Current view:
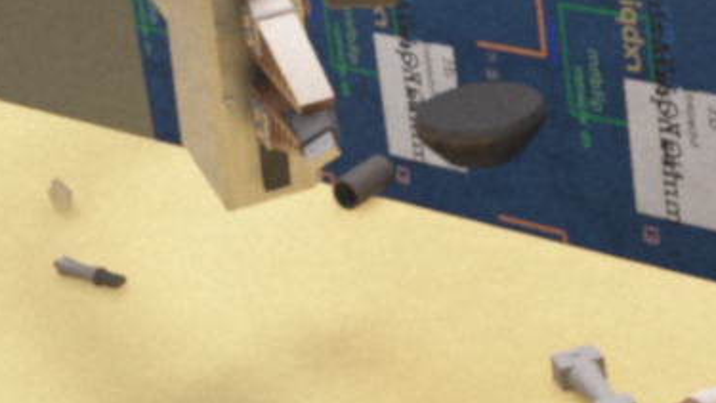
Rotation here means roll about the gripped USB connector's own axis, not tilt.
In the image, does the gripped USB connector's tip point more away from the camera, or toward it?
Toward
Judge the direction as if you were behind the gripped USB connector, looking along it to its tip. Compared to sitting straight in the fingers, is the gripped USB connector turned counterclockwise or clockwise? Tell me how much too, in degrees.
Clockwise, 28°
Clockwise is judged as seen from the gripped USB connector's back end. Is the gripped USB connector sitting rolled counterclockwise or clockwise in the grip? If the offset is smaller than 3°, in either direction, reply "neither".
Clockwise
